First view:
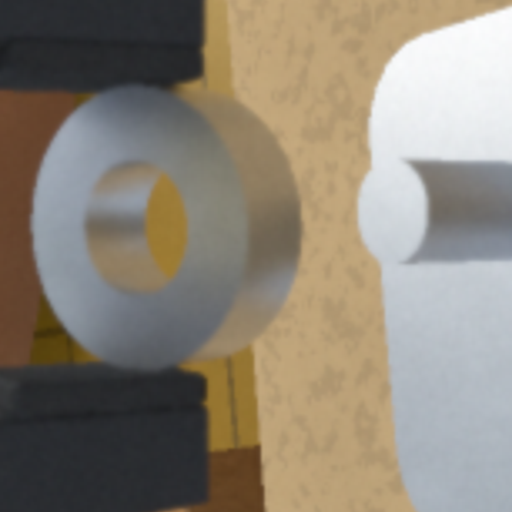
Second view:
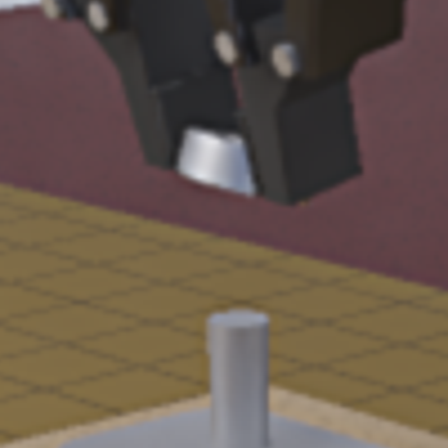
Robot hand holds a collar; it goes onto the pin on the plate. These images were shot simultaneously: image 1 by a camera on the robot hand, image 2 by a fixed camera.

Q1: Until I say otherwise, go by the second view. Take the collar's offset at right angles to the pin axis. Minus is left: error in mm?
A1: 1 mm
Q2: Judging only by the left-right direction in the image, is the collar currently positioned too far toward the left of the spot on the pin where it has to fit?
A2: No
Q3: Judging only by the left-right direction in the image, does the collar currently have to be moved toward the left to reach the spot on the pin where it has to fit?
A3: Yes
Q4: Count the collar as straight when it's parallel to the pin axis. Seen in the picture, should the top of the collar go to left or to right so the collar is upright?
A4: left
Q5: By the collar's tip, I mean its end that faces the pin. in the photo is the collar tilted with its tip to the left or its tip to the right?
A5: left
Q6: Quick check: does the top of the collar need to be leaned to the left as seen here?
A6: Yes.
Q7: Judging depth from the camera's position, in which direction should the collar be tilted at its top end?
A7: Toward the camera's position
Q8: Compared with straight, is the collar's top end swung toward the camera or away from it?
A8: The top end is swung away from the camera.
